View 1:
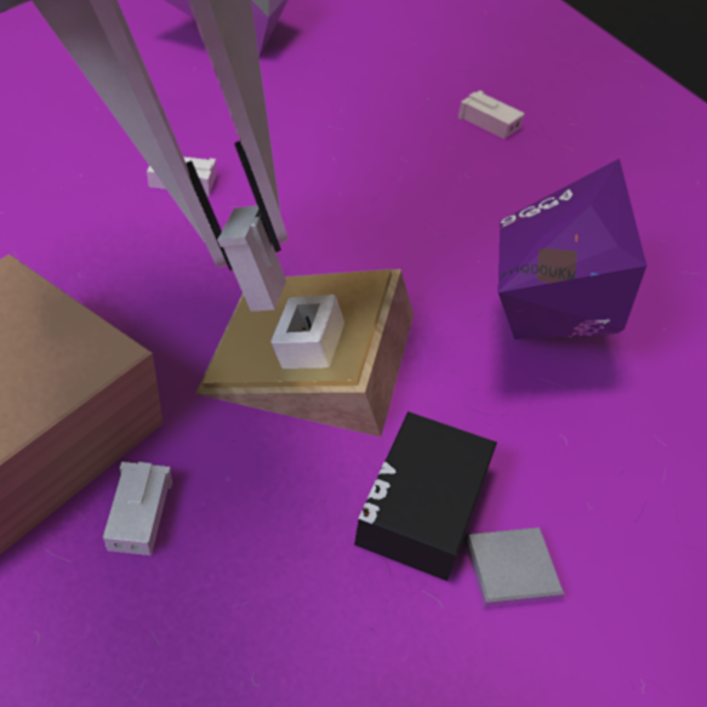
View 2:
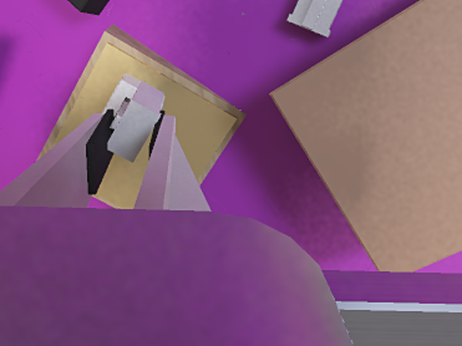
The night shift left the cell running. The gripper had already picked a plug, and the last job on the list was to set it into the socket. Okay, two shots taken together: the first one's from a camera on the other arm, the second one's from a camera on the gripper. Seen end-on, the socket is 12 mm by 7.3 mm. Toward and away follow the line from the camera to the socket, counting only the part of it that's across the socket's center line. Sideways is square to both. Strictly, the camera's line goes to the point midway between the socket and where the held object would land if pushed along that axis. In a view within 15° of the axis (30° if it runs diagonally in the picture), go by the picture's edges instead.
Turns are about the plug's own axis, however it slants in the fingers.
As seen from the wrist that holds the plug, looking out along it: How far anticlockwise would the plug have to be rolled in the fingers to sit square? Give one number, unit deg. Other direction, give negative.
28.9

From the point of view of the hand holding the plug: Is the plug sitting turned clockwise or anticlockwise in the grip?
Clockwise

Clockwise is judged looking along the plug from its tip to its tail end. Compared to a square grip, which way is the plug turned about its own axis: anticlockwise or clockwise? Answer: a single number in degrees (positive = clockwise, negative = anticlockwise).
-28.9
